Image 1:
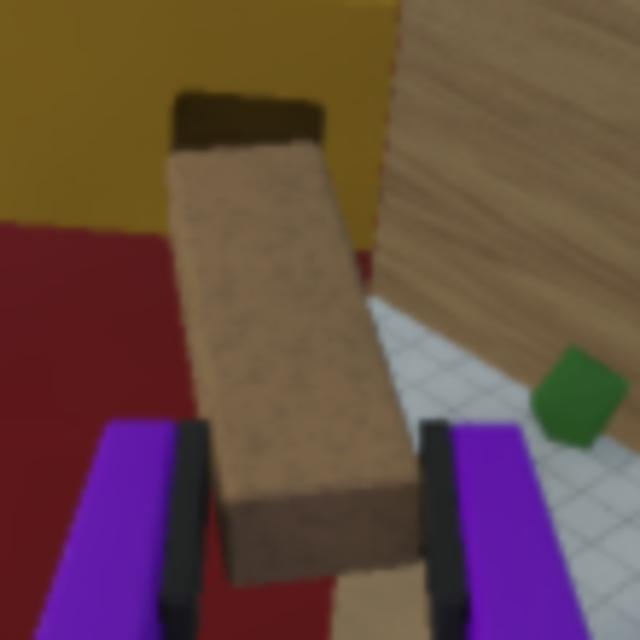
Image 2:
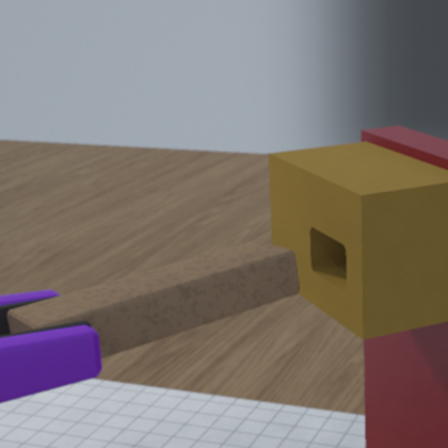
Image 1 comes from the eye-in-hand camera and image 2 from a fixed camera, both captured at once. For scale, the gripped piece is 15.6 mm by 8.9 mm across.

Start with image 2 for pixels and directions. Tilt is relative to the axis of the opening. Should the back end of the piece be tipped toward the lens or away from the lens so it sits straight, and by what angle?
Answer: Away from the lens, 8°

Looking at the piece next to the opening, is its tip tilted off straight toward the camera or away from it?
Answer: Its tip is tilted off away from the camera.

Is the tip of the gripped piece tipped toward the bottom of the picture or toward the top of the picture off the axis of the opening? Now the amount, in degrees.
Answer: up, 6 deg

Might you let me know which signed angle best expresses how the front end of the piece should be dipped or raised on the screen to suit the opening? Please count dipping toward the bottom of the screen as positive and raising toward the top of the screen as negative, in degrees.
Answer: +6°

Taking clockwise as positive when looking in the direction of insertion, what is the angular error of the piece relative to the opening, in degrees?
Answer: -5°

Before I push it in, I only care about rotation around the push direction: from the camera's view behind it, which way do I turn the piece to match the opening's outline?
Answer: Clockwise

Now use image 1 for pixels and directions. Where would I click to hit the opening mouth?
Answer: (247, 137)

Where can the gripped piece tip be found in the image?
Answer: (244, 183)

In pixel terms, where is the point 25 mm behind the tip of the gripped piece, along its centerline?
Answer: (278, 331)

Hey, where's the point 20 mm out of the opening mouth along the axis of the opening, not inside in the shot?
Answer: (240, 228)

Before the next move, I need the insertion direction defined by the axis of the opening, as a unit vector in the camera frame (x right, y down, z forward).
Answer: [0.00, -0.29, 0.96]

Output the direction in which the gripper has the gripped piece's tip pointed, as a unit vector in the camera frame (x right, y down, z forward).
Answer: [-0.16, -0.35, 0.92]

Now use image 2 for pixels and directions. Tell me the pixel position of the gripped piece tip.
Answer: (277, 266)

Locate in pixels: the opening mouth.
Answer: (327, 258)

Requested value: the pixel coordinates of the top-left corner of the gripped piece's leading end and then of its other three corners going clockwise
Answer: (254, 241), (294, 251), (300, 291), (260, 279)

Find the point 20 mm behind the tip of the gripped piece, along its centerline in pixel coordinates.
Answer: (187, 293)

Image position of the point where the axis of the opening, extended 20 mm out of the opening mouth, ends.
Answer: (235, 274)

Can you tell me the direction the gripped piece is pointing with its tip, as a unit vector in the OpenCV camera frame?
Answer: [0.80, -0.23, 0.56]

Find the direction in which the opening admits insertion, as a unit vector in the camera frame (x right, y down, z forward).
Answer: [0.89, -0.14, 0.44]

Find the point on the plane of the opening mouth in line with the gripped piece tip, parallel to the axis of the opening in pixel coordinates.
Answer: (327, 257)

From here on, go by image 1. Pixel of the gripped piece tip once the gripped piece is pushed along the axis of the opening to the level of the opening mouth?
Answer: (247, 134)
